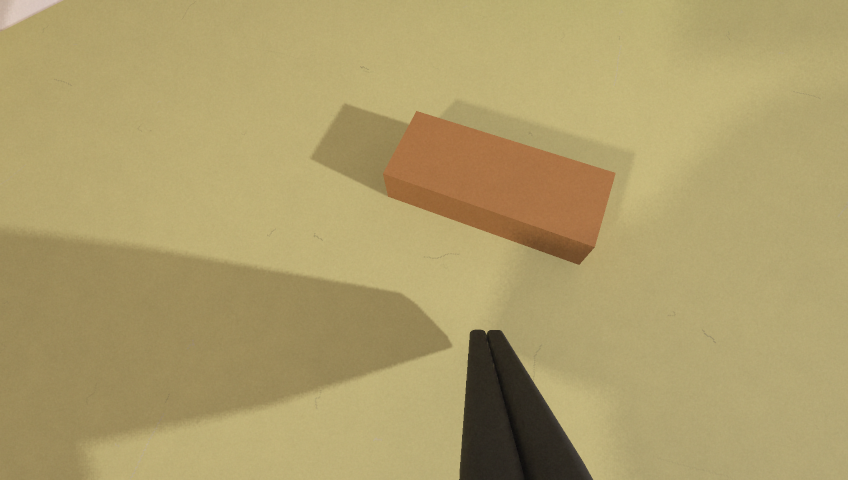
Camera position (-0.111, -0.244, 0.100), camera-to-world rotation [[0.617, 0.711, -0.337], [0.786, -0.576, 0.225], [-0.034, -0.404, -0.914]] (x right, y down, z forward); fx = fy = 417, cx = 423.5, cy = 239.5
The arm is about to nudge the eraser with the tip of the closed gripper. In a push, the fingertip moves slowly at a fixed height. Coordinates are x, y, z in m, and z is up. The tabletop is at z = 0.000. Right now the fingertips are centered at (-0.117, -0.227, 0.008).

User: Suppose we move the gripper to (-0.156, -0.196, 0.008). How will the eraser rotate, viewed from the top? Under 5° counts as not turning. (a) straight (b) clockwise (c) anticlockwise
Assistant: b

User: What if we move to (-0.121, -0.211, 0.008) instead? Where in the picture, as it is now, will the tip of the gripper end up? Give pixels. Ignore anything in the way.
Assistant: (523, 288)

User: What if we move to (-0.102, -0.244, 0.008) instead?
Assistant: (470, 460)
